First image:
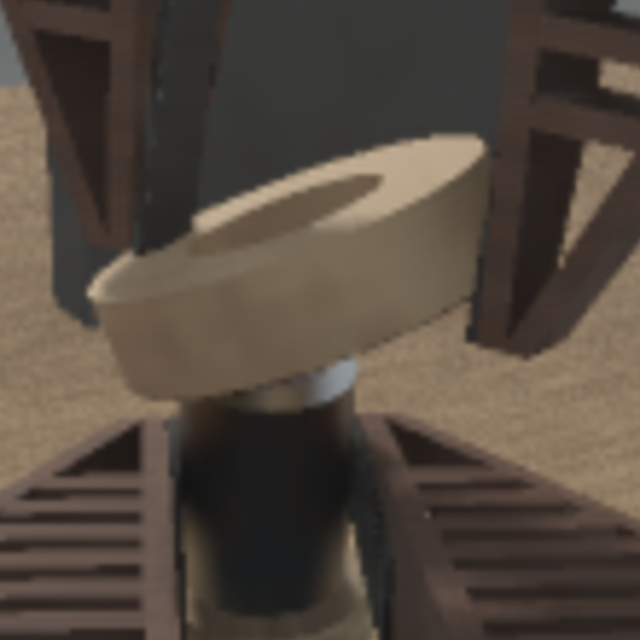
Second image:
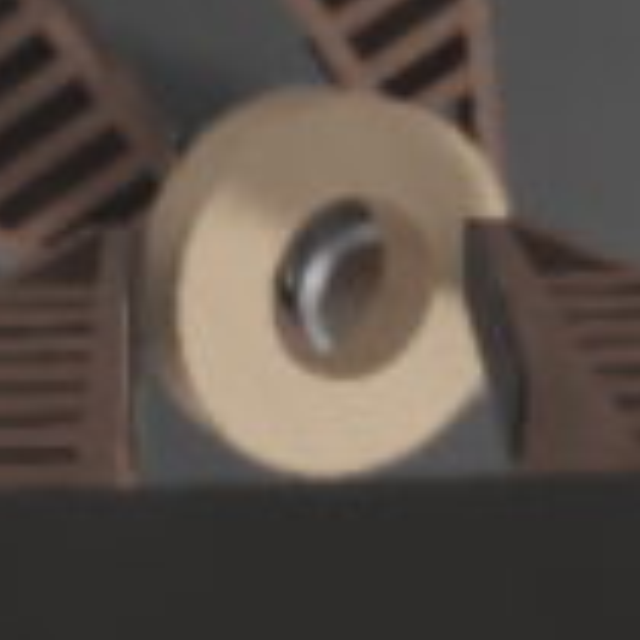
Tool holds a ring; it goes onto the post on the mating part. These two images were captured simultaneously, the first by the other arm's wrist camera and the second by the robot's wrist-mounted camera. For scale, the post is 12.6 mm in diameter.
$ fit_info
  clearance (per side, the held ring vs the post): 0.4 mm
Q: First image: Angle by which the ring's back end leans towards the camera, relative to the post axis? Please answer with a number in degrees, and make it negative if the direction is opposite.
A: -13
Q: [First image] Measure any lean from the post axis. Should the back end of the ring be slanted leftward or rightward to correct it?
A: It should be slanted rightward.
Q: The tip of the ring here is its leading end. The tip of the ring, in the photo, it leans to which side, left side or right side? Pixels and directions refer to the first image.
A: right
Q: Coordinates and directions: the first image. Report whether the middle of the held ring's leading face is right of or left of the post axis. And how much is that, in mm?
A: Right, 3.6 mm
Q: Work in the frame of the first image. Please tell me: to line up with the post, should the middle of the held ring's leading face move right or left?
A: Left
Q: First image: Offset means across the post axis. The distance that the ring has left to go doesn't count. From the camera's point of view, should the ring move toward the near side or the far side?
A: Toward the far side.
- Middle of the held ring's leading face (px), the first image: (322, 312)
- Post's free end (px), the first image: (267, 351)
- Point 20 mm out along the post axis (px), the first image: (271, 82)
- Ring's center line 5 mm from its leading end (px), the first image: (295, 241)
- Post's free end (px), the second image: (384, 303)
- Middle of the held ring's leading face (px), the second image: (305, 269)
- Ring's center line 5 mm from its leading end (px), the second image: (340, 283)
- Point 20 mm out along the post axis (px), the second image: (416, 376)
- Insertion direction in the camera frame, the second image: [-0.02, -0.23, 0.97]
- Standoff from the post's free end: 6.8 mm
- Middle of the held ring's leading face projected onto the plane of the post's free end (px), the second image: (299, 249)
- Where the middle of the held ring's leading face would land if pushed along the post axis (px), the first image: (319, 403)
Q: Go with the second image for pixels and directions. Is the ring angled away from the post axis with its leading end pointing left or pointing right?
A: Left
